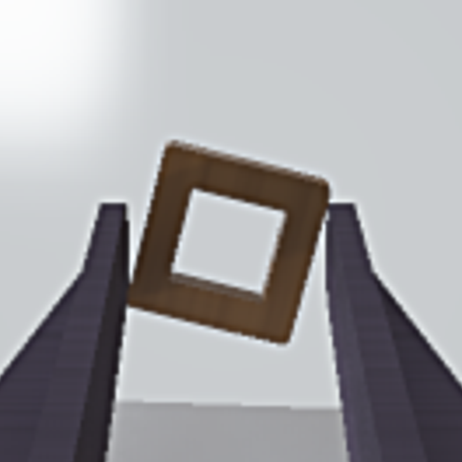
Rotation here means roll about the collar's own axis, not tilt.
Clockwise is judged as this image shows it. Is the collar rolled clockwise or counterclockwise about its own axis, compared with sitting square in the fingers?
clockwise
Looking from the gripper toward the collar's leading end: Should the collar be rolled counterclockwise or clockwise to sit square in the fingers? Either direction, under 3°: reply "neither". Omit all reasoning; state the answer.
counterclockwise
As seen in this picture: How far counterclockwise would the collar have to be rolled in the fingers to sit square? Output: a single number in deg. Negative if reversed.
15
